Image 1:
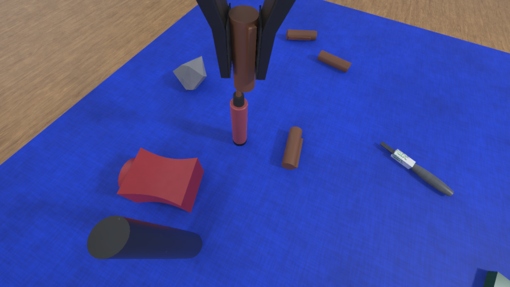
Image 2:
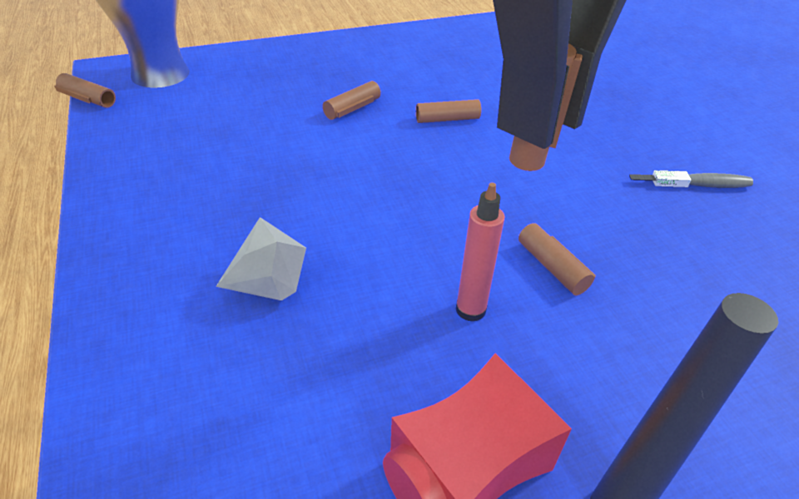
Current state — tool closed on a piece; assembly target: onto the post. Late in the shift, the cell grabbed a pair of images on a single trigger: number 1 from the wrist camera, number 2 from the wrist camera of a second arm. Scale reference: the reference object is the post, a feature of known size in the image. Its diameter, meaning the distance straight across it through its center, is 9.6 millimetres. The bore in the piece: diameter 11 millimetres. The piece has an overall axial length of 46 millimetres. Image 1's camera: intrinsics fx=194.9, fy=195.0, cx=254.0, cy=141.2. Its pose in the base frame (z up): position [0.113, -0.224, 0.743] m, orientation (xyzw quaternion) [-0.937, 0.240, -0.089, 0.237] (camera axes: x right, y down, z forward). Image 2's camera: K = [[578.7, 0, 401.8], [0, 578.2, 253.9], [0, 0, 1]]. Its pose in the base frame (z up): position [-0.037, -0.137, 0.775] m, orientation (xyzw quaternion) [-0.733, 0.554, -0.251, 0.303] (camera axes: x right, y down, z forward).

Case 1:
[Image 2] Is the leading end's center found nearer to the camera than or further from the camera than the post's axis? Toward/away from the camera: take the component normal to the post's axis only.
Nearer
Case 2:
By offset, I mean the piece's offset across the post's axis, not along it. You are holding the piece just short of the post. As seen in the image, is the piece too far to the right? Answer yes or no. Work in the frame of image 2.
Yes
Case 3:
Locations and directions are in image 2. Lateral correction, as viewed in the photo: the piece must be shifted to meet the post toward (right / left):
Left
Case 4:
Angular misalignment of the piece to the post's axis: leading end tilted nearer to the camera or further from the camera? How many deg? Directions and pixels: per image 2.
2° further
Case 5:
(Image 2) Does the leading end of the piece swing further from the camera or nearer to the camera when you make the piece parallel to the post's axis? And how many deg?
2° nearer
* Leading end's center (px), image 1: (244, 84)
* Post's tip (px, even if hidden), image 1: (238, 89)
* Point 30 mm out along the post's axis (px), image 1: (237, 54)
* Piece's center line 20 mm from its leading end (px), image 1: (244, 60)
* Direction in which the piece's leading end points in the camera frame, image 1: [-0.04, 0.45, 0.89]
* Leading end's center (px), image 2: (526, 160)
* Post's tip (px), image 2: (492, 184)
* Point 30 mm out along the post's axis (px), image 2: (503, 120)
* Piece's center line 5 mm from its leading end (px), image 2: (529, 150)
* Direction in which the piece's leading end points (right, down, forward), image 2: [-0.05, 0.70, 0.72]
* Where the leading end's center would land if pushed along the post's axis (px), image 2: (520, 191)
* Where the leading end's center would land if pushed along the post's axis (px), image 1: (244, 99)
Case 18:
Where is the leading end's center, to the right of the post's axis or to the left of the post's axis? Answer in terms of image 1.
Right
